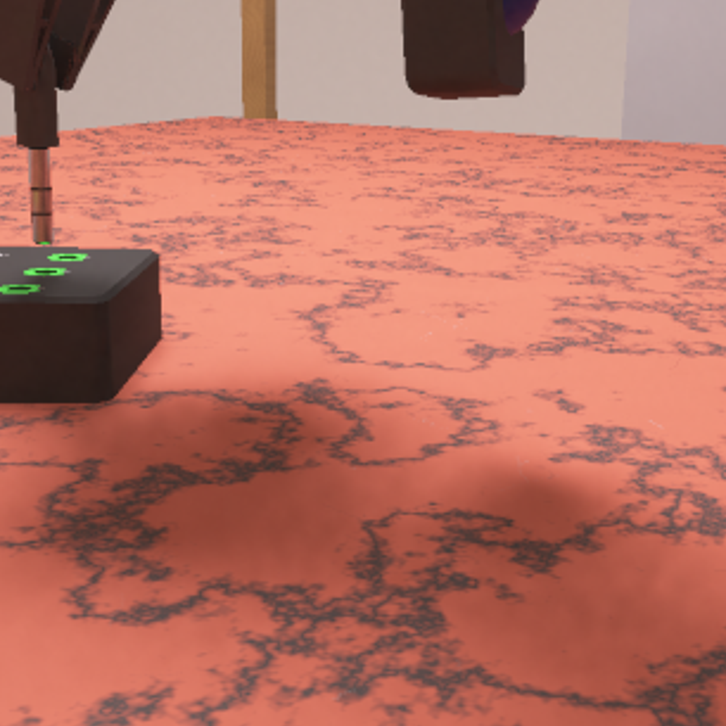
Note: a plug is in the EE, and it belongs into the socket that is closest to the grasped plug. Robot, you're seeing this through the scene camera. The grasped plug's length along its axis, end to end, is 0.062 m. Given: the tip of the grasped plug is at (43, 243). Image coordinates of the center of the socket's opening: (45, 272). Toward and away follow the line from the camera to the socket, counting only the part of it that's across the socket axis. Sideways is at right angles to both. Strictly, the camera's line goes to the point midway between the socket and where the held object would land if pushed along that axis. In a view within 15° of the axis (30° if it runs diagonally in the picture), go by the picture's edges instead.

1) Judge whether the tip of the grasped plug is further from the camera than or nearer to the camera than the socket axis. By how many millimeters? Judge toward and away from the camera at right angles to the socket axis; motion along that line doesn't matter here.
Unclear from this view: probably between 8.0 mm nearer and 9.0 mm further. I'd look again from closer, or from another side.

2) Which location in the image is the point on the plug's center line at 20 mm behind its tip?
(40, 178)

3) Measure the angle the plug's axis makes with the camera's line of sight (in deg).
81

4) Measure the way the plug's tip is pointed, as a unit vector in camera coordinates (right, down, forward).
[-0.04, 0.97, 0.24]

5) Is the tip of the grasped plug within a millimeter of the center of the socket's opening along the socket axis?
no

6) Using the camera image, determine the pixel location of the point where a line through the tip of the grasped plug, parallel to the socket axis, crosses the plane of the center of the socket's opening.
(45, 272)

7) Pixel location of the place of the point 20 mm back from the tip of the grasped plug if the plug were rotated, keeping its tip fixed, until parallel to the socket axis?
(40, 178)
